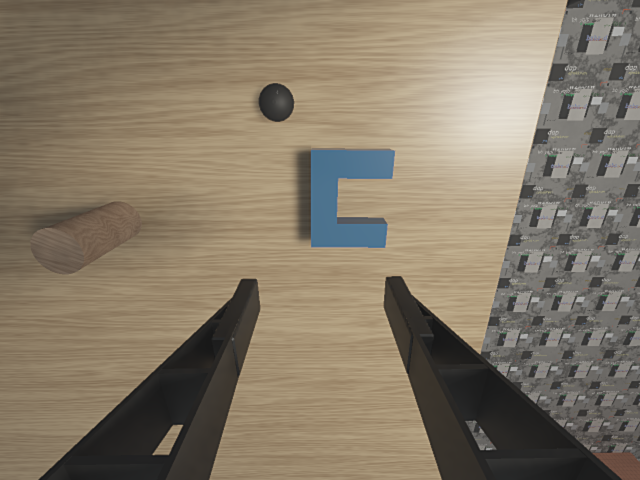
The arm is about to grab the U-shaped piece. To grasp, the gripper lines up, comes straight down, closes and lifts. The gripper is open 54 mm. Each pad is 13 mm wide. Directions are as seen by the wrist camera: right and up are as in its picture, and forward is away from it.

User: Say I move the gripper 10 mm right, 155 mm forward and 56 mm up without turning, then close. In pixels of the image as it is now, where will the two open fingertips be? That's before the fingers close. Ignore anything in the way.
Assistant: (302, 206) and (358, 205)

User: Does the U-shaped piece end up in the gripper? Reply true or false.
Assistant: true
